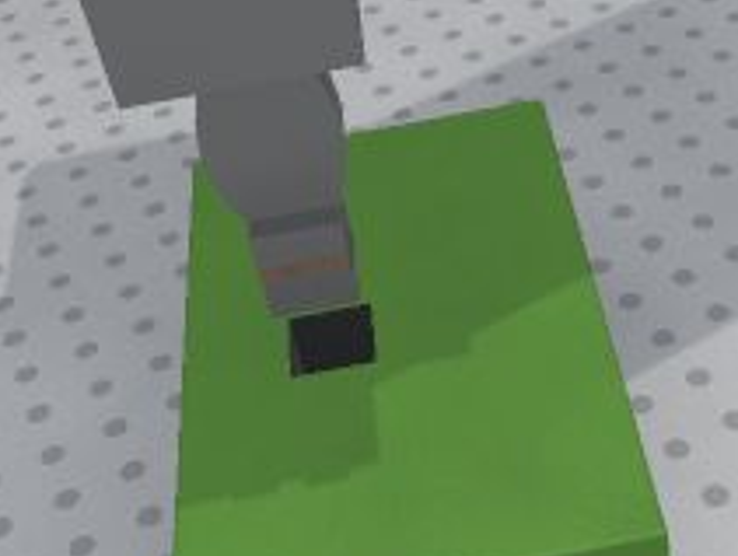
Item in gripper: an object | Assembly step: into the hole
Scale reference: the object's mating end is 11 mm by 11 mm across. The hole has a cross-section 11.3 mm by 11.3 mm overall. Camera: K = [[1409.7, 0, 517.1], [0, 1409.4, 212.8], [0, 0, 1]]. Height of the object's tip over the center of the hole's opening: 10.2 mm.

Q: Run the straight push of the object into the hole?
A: Yes. It's lined up and straight, so slide it straight in.
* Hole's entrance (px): [331, 339]
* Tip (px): [315, 282]
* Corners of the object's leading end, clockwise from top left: [273, 263], [353, 248], [358, 302], [275, 317]
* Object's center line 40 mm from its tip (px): [238, 12]
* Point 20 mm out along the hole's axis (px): [298, 223]
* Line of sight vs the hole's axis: 47 degrees
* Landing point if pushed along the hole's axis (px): [331, 339]
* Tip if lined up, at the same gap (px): [315, 282]
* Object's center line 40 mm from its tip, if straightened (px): [238, 12]
